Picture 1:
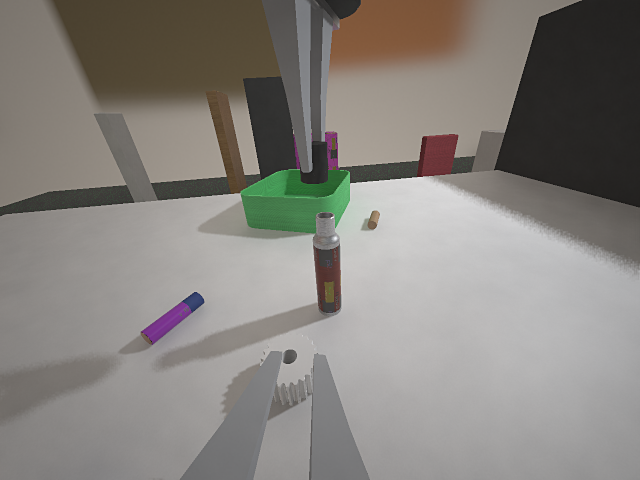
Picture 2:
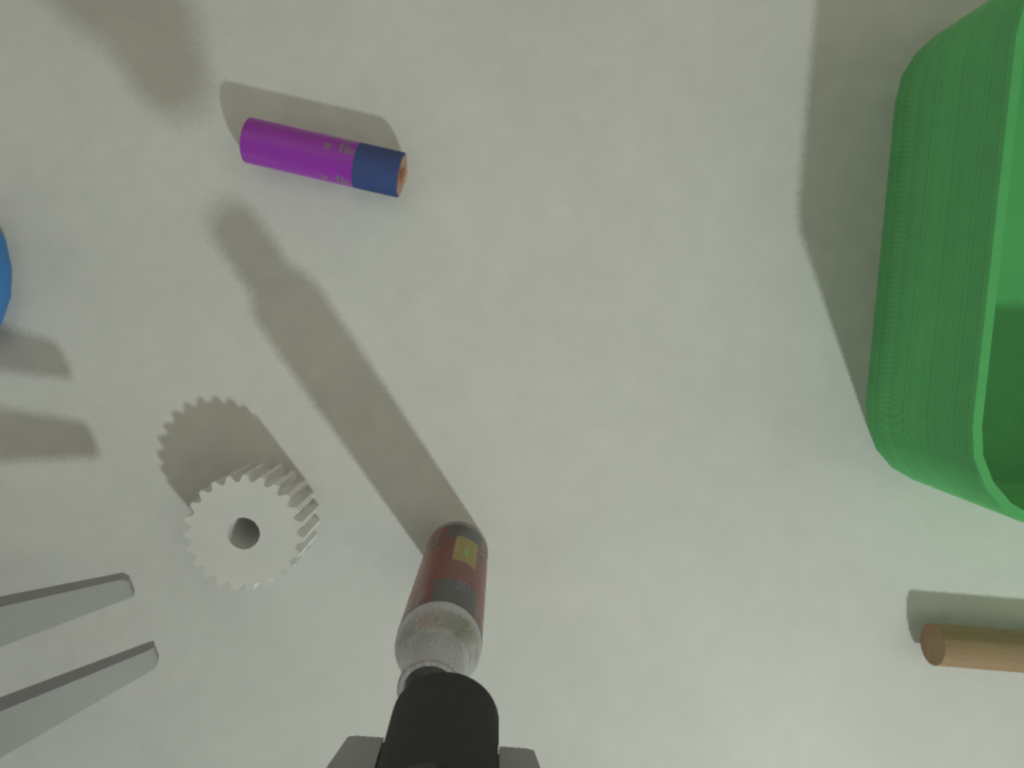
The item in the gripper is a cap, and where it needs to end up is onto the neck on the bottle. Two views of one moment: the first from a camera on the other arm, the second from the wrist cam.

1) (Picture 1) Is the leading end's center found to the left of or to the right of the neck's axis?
Left

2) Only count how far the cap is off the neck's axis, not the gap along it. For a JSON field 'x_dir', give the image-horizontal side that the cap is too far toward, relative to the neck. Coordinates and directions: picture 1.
left

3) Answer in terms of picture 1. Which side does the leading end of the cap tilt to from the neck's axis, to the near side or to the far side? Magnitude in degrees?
Far side, 1°

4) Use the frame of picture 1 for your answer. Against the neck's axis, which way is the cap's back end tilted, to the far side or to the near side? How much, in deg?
Near side, 1°

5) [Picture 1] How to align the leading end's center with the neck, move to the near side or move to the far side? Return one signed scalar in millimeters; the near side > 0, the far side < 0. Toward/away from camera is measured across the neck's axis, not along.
+7

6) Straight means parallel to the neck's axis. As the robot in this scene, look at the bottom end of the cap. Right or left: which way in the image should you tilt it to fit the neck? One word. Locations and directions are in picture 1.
right
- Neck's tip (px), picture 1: (324, 215)
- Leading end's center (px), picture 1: (314, 180)
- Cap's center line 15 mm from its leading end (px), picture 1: (313, 158)
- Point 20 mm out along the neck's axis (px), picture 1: (323, 188)
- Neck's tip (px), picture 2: (429, 691)
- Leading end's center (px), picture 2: (445, 721)
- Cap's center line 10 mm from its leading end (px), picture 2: (440, 757)
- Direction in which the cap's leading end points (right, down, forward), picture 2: [-0.01, -0.12, 0.99]
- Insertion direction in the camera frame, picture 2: [-0.02, -0.09, 1.00]
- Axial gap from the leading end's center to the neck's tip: 24 mm
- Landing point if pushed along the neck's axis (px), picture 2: (454, 656)
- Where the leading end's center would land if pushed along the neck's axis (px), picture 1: (316, 212)

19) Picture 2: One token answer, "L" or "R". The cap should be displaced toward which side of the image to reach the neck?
L
